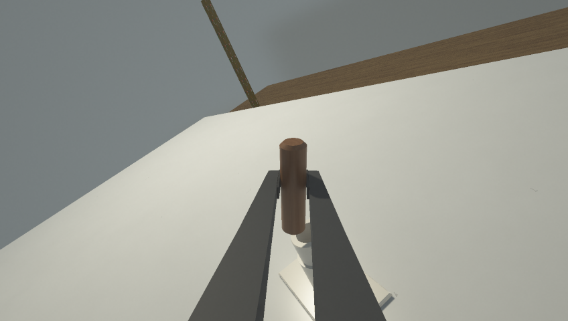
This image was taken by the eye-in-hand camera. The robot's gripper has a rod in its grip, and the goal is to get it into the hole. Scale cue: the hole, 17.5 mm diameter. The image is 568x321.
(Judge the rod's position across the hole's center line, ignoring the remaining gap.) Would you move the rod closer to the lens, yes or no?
No
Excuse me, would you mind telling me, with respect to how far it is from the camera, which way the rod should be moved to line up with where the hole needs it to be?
Farther from the camera
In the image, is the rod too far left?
Yes
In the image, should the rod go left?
No
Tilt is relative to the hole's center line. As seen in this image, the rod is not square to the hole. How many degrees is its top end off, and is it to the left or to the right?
21 degrees, to the right
